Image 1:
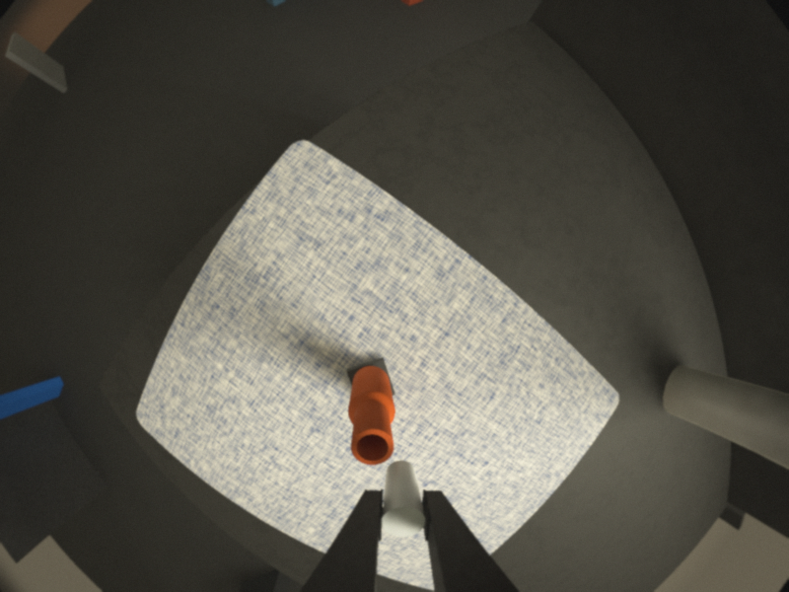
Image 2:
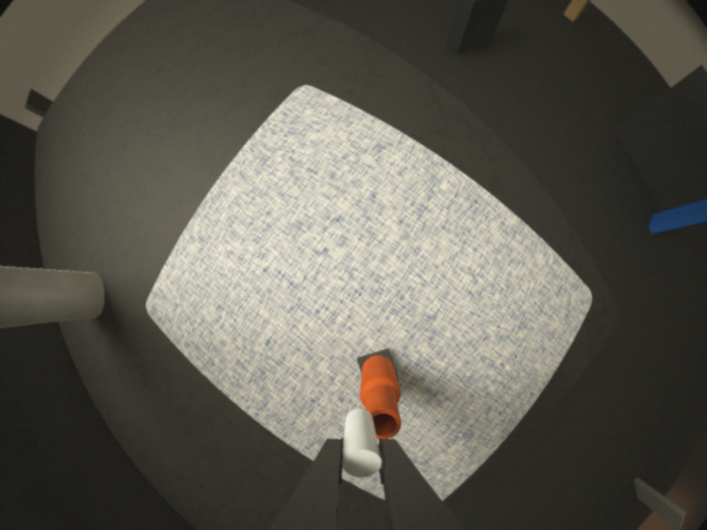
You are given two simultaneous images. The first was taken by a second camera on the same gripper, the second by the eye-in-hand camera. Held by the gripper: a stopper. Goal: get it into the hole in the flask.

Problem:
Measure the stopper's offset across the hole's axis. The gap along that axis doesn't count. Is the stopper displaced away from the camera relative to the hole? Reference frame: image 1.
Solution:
Yes

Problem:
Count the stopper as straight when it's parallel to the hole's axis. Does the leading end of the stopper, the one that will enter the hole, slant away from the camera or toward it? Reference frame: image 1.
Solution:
away

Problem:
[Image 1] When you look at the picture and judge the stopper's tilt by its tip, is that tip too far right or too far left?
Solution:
The tip is too far right.

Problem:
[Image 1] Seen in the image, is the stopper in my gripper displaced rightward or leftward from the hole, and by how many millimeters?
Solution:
Rightward, 13.4 mm

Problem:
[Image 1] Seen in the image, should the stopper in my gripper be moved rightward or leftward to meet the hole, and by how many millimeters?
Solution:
Leftward, 13.4 mm

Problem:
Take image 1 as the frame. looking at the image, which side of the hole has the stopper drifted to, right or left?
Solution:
right
